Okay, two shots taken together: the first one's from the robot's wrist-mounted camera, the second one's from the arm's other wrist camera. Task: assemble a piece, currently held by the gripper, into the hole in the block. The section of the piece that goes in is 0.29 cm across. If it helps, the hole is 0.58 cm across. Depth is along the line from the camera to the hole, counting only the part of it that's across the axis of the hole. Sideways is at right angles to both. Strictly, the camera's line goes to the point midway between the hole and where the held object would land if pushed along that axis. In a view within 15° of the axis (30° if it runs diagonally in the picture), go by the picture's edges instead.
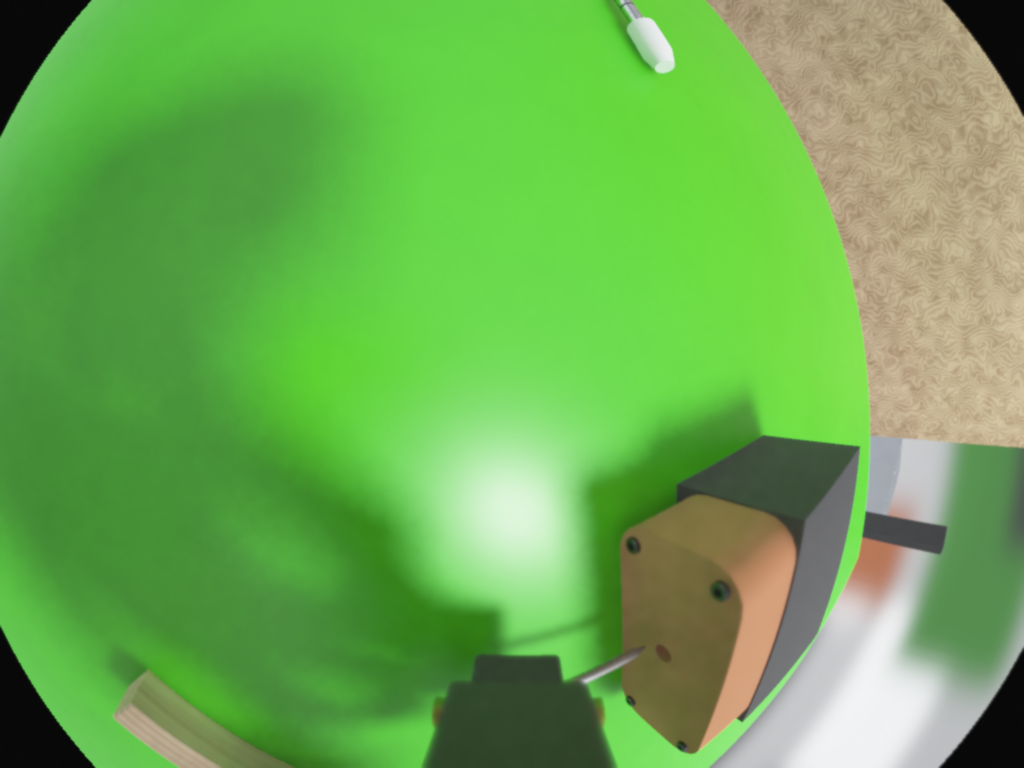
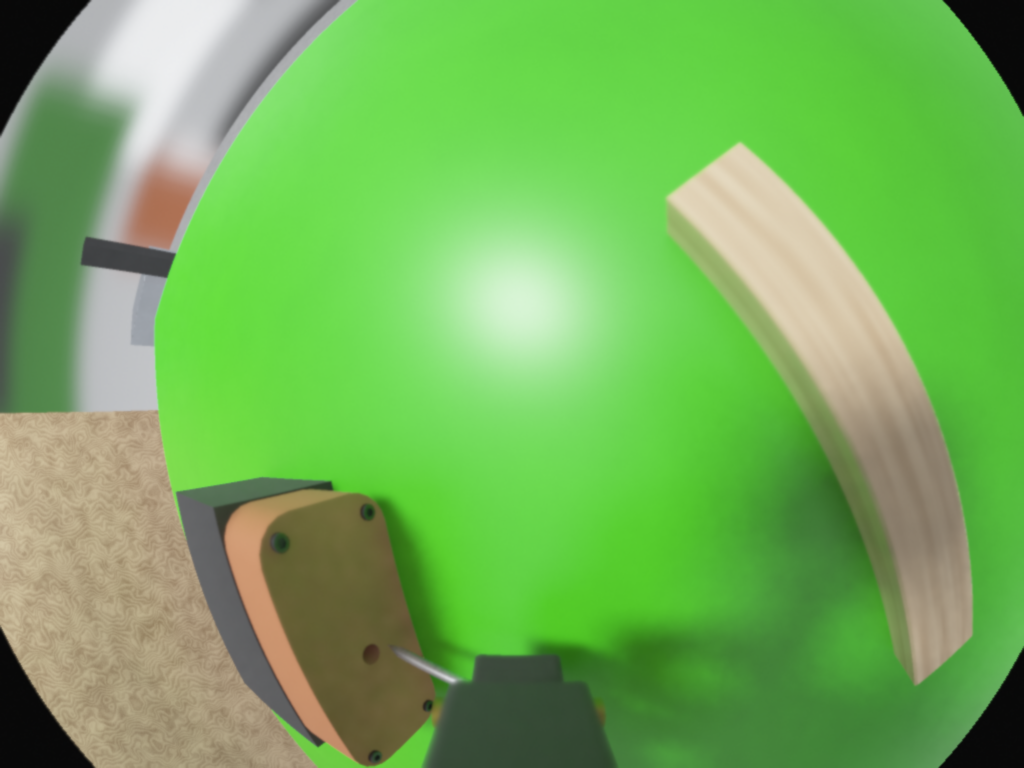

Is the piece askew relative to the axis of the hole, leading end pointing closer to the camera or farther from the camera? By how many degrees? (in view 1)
10 degrees farther

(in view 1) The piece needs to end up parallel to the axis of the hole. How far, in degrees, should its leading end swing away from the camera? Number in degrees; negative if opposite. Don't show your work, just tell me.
-10

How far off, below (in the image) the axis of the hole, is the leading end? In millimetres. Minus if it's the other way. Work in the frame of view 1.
-4

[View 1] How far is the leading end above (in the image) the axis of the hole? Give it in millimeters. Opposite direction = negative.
+4

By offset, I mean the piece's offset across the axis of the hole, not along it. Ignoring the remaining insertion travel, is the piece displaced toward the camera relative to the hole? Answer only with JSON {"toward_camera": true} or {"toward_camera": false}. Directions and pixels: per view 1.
{"toward_camera": false}

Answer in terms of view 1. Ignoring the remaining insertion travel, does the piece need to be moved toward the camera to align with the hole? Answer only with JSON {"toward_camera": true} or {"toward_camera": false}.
{"toward_camera": true}

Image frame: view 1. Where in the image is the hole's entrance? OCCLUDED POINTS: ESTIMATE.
[663, 653]

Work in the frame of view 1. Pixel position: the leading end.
[645, 646]

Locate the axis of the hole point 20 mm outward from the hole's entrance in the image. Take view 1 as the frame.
[593, 696]

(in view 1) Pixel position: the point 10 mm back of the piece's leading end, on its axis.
[615, 662]

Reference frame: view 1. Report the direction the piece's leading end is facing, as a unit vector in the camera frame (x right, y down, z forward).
[0.89, 0.01, 0.45]

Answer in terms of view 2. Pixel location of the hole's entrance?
[371, 654]

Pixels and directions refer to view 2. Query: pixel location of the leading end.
[388, 644]

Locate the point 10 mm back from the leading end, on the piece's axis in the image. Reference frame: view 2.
[419, 661]

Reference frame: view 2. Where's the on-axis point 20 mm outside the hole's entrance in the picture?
[437, 678]

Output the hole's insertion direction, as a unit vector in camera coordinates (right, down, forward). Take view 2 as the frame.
[-0.91, 0.17, 0.39]

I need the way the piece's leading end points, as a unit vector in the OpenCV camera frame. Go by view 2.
[-0.89, -0.01, 0.45]

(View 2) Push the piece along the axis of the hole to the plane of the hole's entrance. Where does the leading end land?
[384, 643]

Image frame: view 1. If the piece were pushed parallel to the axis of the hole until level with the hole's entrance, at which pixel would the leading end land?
[649, 643]

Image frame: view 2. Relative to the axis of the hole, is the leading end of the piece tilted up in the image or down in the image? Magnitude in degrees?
9 degrees up

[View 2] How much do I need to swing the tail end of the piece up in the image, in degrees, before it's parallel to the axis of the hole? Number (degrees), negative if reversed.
+9
